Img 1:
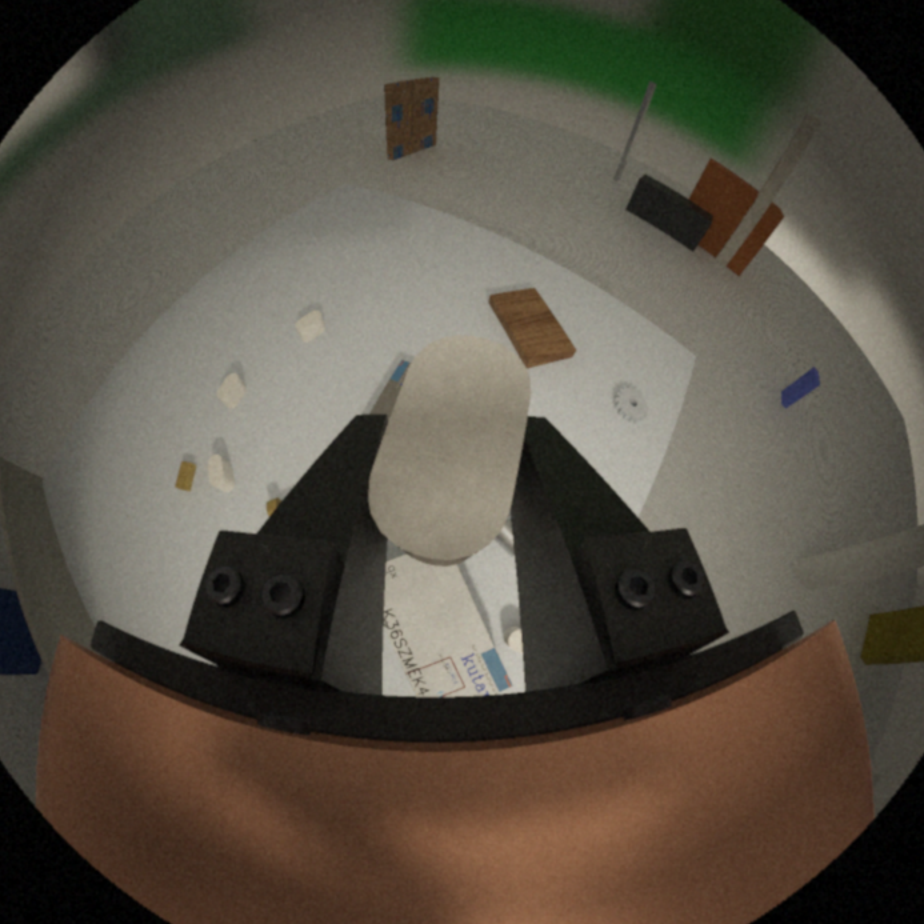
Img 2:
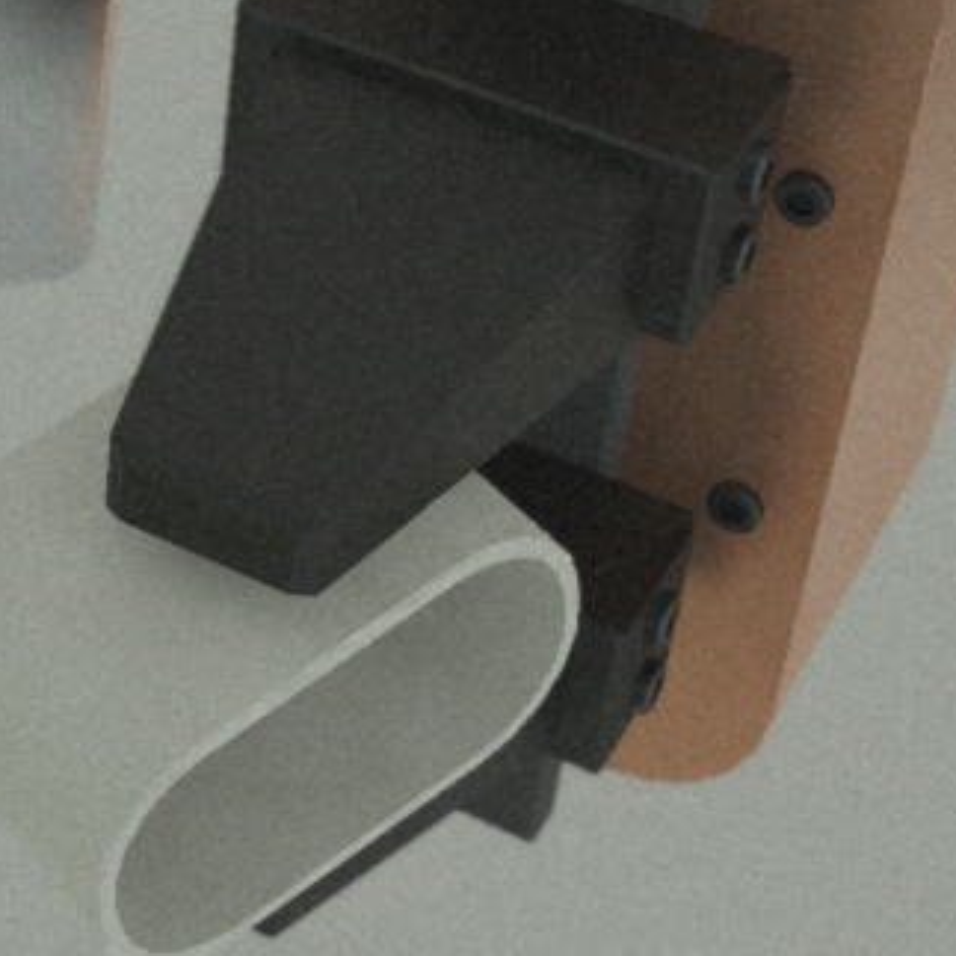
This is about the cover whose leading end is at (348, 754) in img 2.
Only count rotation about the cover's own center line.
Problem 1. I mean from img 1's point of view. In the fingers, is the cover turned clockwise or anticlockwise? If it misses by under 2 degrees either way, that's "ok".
clockwise
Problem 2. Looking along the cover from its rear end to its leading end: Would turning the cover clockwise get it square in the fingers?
no
